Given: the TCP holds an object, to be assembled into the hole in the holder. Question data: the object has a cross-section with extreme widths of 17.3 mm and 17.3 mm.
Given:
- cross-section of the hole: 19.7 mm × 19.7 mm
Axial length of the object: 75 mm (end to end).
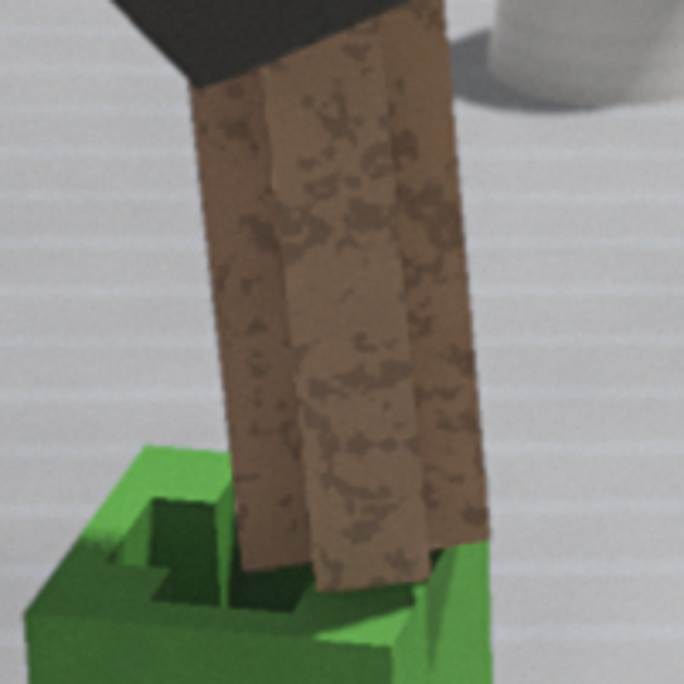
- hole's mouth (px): (263,540)
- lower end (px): (364,536)
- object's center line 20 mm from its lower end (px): (338,280)
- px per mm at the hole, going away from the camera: 6.6
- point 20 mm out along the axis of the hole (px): (249,288)
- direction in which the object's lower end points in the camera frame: [0.00, 0.92, 0.40]

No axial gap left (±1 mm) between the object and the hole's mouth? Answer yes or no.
yes
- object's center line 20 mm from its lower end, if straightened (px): (353,283)
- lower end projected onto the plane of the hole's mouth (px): (364,548)
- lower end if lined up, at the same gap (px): (262,528)

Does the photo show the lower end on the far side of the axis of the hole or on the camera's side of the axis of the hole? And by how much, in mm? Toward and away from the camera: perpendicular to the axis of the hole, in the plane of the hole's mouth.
2 mm to the camera's side

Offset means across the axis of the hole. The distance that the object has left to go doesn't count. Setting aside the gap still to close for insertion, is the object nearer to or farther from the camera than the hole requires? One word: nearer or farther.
nearer

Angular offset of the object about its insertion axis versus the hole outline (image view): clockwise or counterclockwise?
counterclockwise

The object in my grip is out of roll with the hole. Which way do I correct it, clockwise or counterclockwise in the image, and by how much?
Clockwise, by 20.9°.

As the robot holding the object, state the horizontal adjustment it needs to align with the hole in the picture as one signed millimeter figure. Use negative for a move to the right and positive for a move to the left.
+7 mm

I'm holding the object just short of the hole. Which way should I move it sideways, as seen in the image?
Left.

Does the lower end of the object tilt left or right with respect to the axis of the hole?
right

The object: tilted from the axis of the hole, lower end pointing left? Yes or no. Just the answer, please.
no
